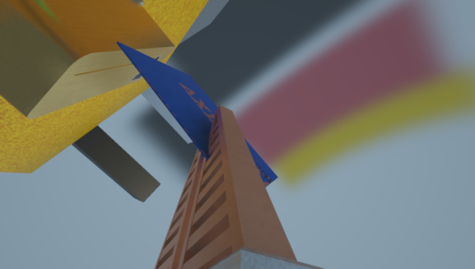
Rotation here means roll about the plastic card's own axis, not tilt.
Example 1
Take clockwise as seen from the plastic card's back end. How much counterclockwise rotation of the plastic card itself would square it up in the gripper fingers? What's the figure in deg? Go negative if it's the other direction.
22

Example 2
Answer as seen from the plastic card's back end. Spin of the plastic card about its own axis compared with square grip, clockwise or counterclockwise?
Clockwise

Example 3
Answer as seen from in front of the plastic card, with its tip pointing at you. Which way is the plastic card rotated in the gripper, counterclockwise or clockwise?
Counterclockwise
